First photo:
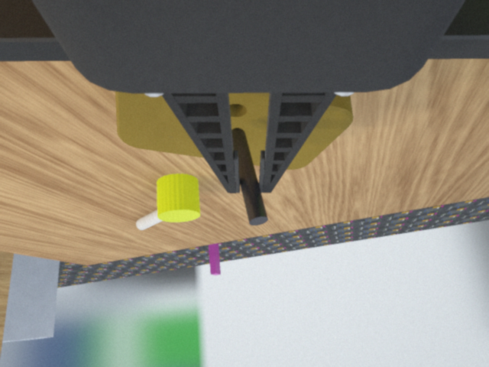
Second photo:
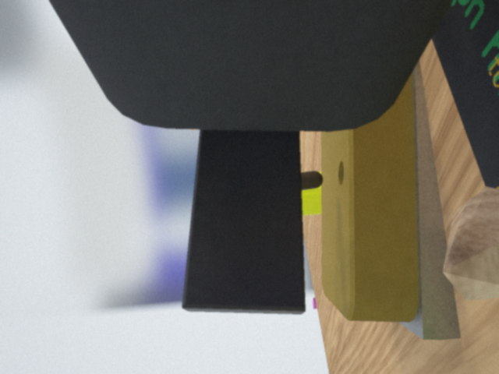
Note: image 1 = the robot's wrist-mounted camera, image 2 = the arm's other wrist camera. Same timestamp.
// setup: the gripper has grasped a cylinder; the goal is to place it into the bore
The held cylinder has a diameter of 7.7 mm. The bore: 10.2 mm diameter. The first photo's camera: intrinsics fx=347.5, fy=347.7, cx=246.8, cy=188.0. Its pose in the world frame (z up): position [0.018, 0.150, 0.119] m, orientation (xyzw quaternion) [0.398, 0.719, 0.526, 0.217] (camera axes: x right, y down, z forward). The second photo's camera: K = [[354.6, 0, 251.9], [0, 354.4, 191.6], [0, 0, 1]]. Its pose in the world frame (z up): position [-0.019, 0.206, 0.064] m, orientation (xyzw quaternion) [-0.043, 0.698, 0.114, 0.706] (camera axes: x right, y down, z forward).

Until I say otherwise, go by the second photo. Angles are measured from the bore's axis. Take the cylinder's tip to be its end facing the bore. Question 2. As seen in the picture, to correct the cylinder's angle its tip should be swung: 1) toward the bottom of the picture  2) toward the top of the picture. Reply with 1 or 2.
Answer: 1
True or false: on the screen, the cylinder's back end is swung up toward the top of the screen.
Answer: False
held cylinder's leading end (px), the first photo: (235, 129)
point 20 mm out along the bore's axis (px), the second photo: (292, 172)
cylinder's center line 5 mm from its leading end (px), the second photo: (311, 180)
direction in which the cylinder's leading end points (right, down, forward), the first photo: [-0.21, -0.85, 0.49]
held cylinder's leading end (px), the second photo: (322, 178)
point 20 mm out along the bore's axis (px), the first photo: (235, 149)
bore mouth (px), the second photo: (341, 173)
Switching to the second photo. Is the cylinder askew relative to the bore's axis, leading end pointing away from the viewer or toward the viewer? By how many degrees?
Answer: away, 12 degrees
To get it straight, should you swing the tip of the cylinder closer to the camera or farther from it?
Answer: closer
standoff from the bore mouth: 7 mm
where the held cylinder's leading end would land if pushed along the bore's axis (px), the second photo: (338, 178)
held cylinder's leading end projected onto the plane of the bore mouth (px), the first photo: (236, 117)
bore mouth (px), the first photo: (235, 110)
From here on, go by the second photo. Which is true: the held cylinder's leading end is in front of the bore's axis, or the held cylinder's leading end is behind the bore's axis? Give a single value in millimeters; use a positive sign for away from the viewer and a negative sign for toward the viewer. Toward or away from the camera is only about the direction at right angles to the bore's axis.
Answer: 5
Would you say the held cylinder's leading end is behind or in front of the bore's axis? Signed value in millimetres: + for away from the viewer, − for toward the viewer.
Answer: 5
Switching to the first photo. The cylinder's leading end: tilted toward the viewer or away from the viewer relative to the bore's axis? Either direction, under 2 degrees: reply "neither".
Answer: away
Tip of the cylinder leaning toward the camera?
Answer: No
